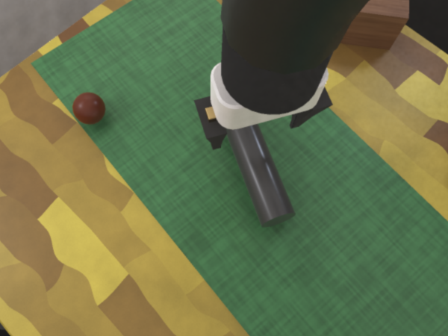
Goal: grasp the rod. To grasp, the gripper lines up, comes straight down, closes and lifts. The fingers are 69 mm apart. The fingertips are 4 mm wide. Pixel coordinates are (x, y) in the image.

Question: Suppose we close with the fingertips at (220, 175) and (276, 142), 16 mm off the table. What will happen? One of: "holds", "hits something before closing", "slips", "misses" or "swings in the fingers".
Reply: holds
